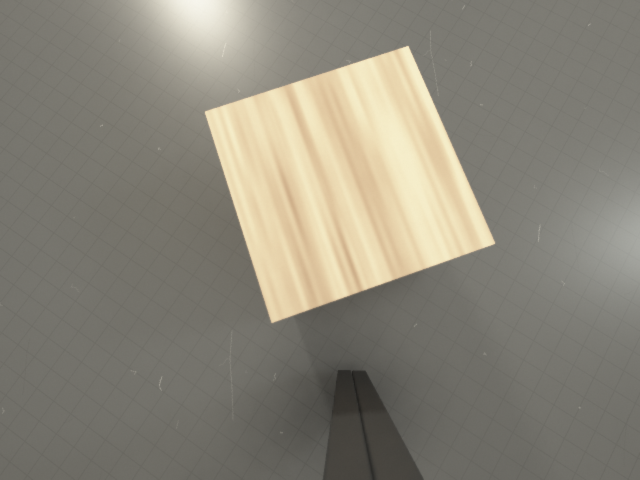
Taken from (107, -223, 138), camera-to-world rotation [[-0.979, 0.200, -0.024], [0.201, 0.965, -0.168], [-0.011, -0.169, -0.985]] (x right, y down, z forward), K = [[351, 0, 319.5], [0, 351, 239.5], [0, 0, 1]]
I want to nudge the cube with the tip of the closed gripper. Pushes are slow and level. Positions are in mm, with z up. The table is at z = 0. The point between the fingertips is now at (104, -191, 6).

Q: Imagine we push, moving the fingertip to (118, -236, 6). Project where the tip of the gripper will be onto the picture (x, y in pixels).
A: (286, 272)

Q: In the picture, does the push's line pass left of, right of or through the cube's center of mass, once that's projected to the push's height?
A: Left of it

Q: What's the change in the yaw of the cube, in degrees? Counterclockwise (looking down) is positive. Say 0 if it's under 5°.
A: -26

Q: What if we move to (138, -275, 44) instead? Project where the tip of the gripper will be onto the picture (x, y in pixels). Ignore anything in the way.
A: (178, 143)

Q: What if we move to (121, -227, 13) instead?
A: (280, 299)

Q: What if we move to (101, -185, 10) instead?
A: (362, 408)

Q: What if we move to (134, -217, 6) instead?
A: (253, 334)
